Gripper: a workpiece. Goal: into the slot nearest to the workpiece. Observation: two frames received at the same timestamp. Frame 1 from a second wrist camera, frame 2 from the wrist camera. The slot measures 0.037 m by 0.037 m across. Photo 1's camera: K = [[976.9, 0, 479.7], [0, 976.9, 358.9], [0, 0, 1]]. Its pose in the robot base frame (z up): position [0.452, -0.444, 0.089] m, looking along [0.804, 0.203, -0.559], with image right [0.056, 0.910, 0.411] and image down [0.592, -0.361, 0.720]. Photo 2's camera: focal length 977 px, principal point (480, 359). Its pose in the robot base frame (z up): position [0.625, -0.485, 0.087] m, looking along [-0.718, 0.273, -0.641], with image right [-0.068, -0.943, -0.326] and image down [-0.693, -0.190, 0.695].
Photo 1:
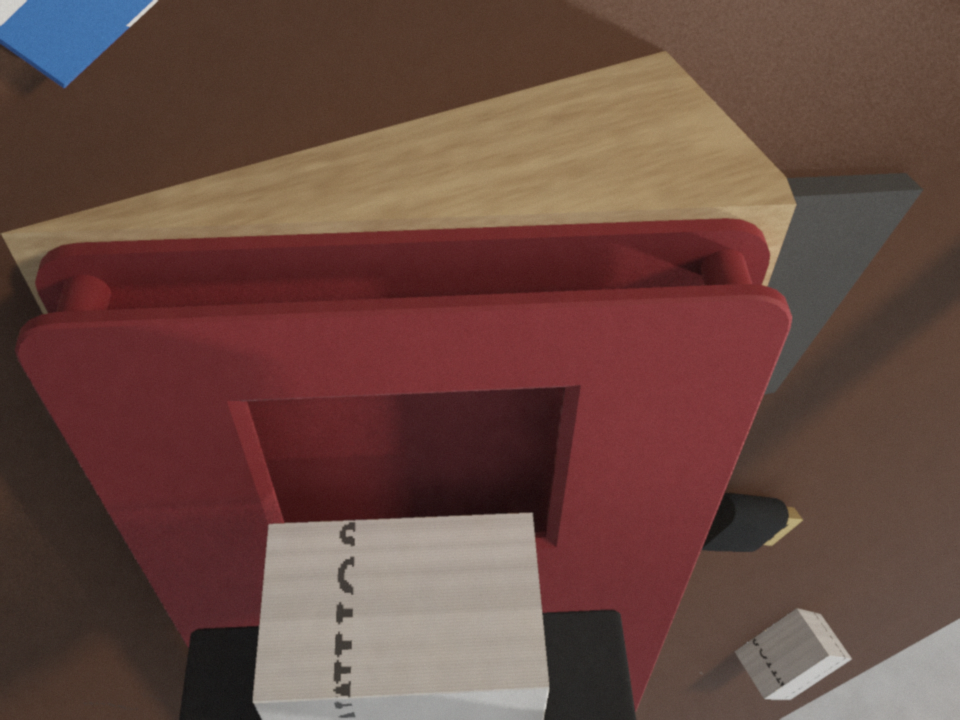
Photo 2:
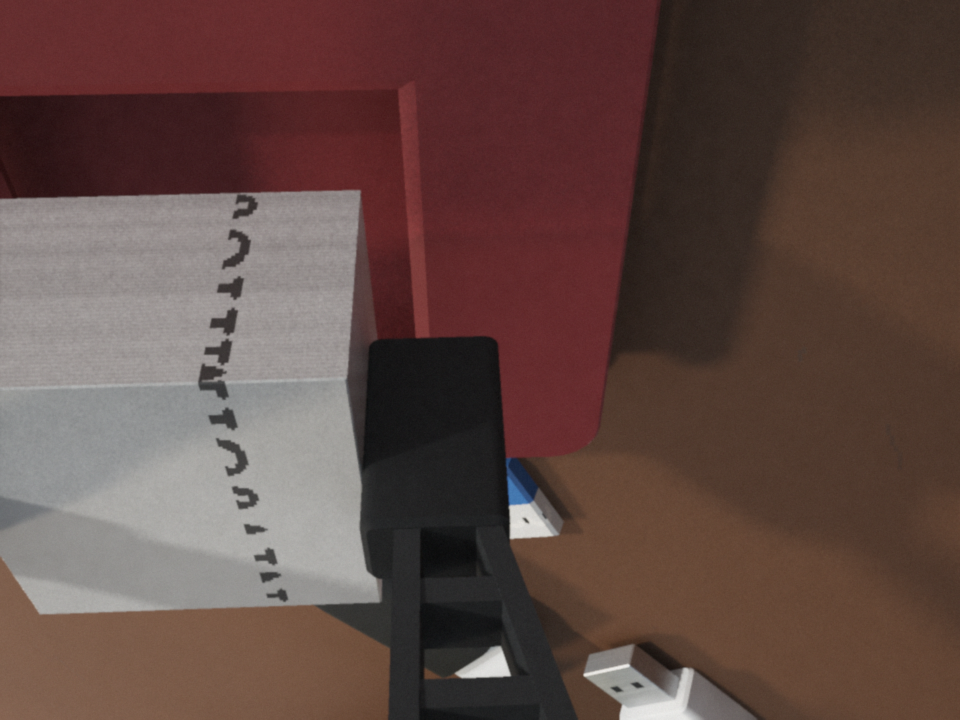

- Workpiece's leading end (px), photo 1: (407, 575)
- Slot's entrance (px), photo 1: (413, 484)
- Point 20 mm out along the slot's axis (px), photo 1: (416, 631)
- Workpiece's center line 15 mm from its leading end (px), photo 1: (408, 696)
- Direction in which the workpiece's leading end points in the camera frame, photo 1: [-0.05, -0.79, 0.62]
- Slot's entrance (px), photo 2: (223, 261)
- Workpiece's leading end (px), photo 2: (210, 325)
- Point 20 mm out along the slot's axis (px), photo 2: (189, 416)
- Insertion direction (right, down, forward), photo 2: [-0.03, -0.73, 0.68]
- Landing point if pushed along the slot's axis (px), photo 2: (229, 241)
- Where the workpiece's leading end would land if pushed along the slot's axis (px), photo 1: (406, 494)
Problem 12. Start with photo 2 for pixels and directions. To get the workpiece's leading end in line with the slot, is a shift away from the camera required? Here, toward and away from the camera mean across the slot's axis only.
Yes
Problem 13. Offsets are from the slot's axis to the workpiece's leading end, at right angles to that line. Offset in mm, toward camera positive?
2.8 mm
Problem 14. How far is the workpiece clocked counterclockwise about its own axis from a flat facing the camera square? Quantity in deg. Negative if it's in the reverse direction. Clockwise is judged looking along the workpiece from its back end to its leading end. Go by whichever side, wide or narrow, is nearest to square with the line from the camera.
19
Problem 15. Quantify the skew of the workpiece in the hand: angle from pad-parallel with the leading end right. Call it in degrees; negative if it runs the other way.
0
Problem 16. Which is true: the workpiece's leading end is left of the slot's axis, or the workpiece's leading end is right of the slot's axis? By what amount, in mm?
Right, 0.1 mm
